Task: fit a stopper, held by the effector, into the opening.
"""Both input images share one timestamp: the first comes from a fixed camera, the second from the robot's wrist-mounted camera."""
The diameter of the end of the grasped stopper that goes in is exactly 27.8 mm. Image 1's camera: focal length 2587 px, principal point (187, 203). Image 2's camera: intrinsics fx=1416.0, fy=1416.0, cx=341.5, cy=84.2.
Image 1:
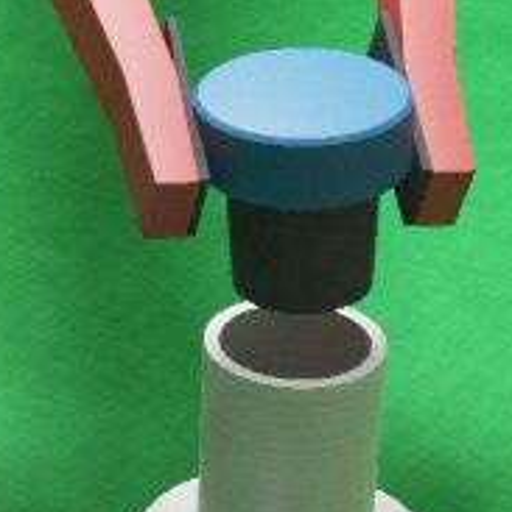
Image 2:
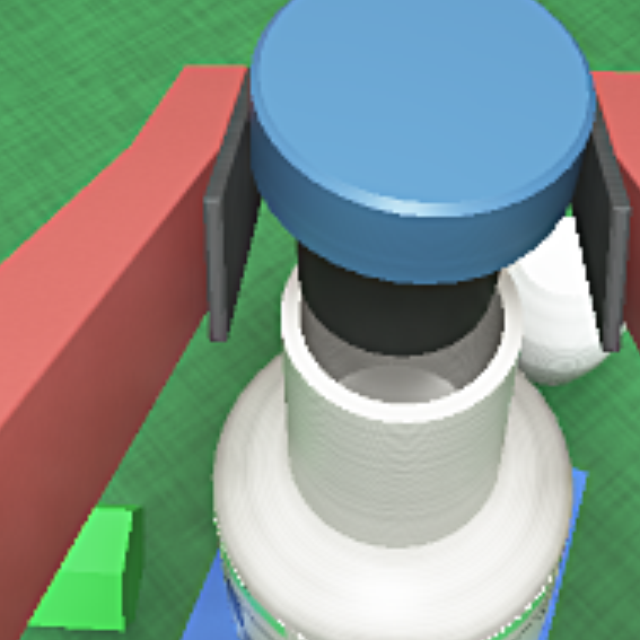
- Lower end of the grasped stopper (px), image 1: (302, 279)
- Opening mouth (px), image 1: (295, 340)
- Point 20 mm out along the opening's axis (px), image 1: (300, 245)
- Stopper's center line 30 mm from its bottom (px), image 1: (303, 132)
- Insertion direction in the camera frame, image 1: [-0.03, 0.89, 0.45]
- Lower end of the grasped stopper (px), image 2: (396, 271)
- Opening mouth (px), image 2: (401, 313)
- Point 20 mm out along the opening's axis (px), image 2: (406, 226)
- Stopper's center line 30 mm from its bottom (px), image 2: (417, 121)
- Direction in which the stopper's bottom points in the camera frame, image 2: [-0.05, 0.68, 0.73]
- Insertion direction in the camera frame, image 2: [0.00, 0.67, 0.74]
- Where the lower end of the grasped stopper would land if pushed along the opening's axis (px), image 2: (393, 322)
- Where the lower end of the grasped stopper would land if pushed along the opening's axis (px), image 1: (299, 336)
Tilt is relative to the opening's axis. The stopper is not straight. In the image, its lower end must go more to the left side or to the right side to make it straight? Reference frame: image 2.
right
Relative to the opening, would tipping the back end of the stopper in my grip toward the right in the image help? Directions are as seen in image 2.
No
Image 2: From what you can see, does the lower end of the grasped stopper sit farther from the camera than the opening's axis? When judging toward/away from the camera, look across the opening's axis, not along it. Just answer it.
No
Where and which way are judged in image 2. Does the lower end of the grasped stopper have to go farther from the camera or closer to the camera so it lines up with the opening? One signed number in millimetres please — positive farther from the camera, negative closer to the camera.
1.6
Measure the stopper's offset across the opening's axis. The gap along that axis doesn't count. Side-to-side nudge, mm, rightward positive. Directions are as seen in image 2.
1.1 mm
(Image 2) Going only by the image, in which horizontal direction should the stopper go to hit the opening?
Rightward
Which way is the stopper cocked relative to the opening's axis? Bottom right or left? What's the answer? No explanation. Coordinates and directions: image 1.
Right
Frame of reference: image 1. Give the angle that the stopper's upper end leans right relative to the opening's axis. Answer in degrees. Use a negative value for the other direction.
-2.7
